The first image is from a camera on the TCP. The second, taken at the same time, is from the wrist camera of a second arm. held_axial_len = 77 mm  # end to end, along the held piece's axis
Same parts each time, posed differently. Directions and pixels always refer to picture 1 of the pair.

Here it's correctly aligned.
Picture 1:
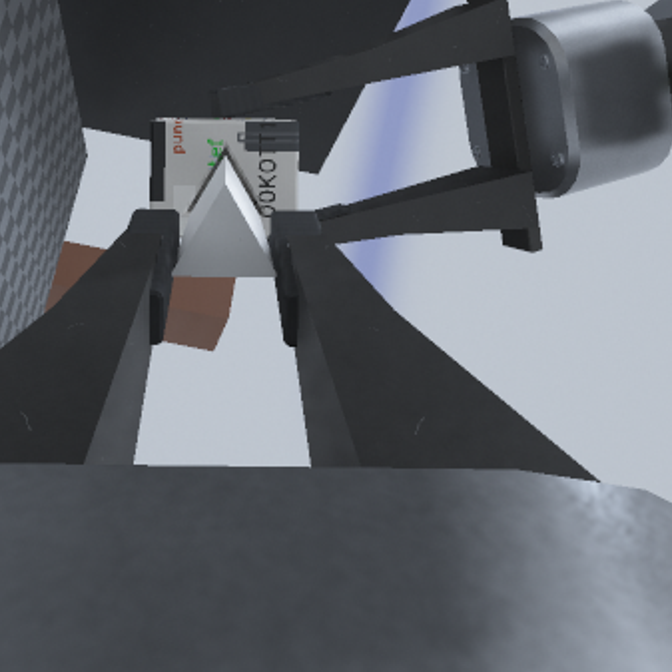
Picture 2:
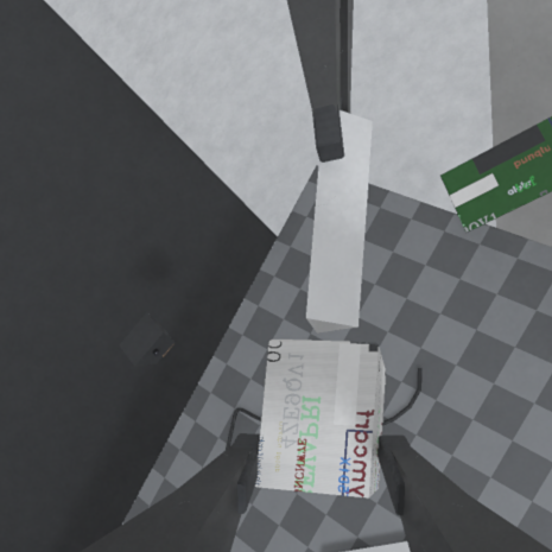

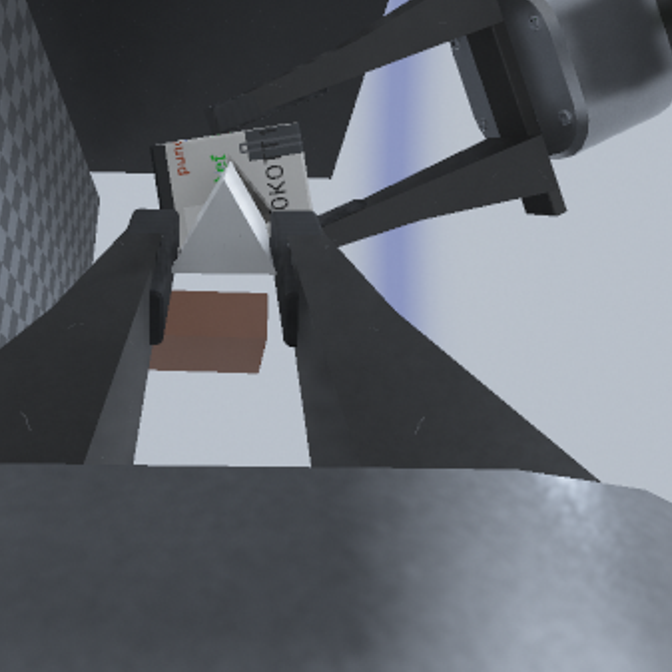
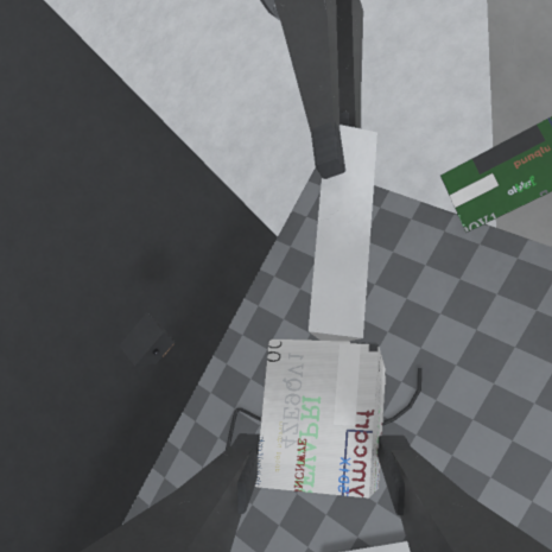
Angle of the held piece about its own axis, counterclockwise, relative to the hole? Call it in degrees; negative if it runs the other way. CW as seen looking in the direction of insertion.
-10
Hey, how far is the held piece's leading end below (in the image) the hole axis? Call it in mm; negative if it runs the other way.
-1.8
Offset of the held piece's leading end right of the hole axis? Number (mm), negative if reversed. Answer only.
-1.8
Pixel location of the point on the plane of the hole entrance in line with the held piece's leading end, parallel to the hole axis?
(229, 198)

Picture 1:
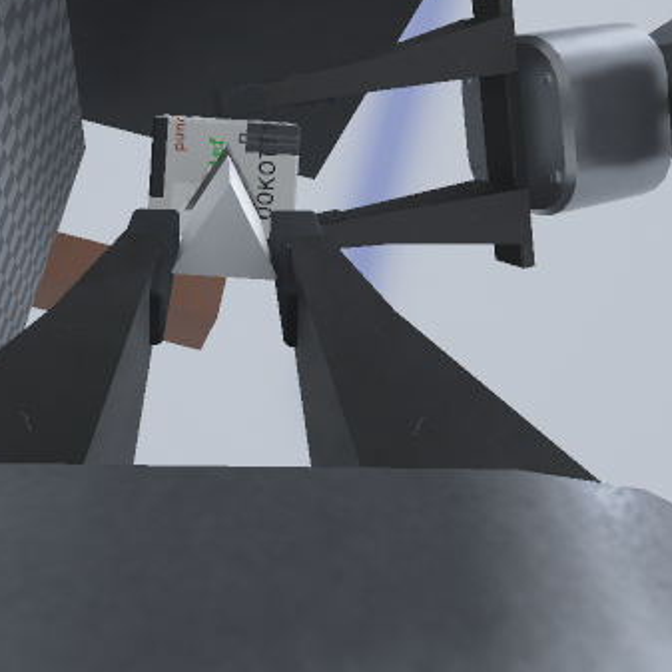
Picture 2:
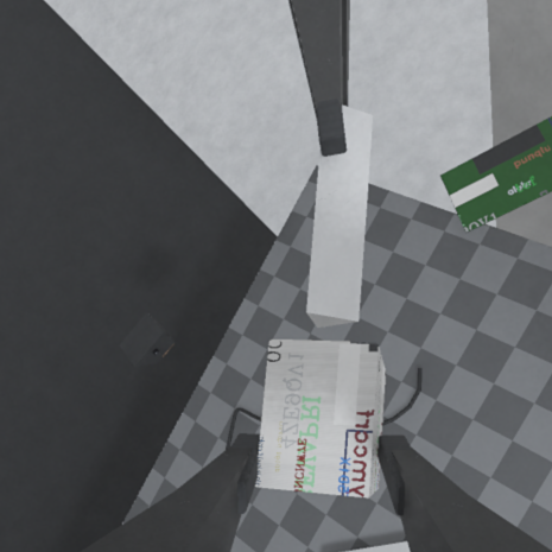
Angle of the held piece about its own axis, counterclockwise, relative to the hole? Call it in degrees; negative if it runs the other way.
0
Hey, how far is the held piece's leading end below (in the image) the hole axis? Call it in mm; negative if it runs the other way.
-0.1
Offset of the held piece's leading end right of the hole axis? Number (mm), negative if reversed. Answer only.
+0.6
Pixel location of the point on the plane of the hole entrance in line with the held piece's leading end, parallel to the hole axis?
(225, 190)

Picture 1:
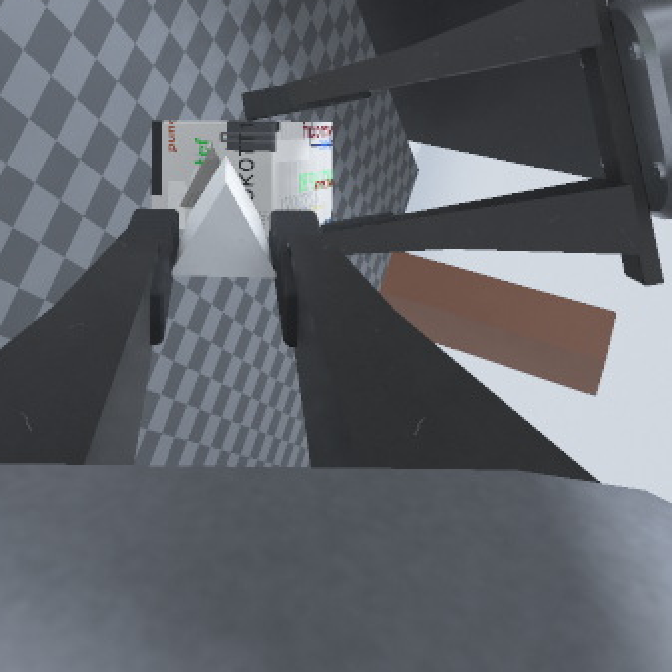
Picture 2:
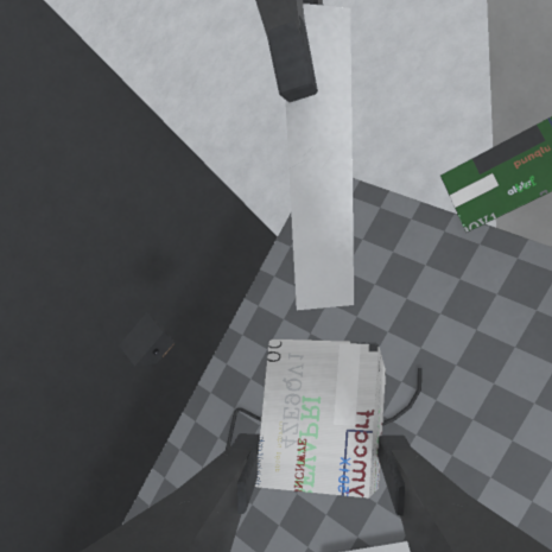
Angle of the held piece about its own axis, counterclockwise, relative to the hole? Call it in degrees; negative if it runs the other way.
-1
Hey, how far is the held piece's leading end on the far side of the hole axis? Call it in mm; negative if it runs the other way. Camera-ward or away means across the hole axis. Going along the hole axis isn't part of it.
-12.2
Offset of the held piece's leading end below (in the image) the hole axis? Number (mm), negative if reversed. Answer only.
+2.6
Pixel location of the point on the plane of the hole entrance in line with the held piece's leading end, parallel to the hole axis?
(248, 191)

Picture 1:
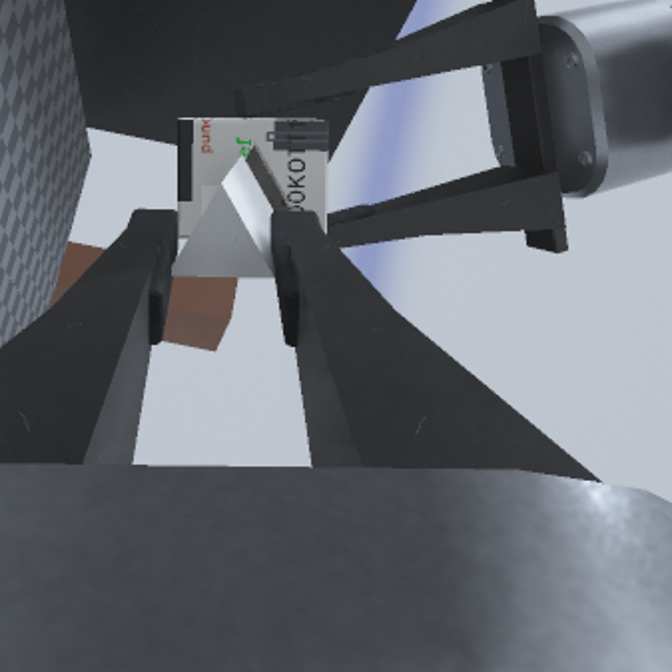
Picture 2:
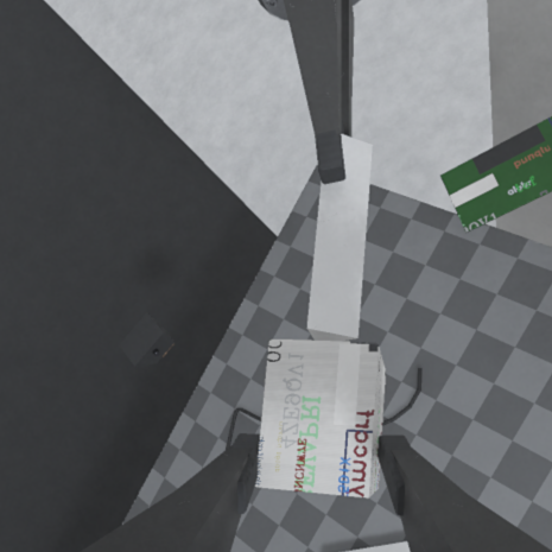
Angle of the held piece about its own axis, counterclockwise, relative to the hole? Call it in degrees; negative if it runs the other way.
0
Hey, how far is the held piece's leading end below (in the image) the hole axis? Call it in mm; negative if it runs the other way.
+0.2
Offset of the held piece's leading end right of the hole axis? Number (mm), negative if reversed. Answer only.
-3.5
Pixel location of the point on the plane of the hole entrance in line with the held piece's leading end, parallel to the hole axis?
(241, 191)

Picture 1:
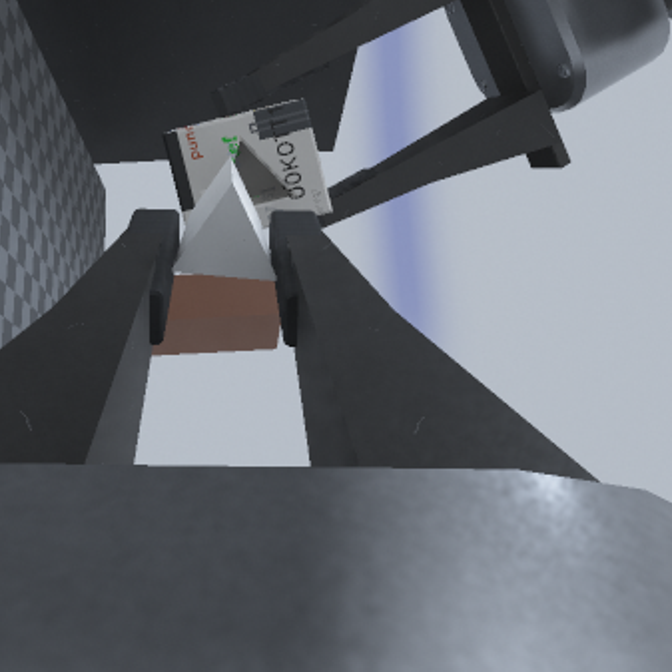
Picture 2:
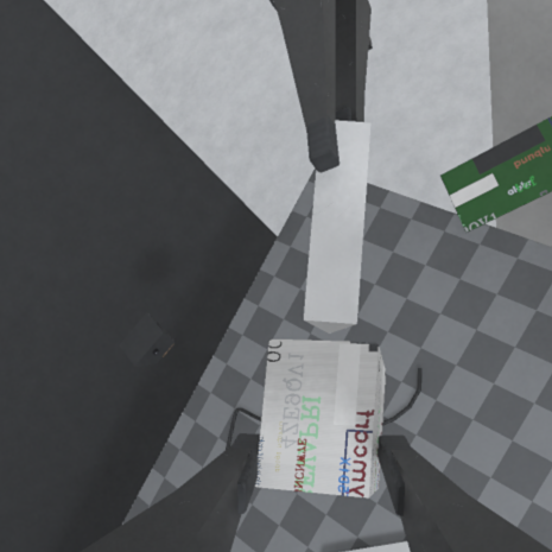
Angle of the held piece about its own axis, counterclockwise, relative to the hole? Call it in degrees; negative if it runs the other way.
-19
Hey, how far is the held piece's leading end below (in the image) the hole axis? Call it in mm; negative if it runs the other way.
+2.2
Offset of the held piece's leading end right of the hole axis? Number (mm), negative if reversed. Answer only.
-6.9
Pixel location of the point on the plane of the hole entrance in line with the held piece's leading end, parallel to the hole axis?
(226, 191)
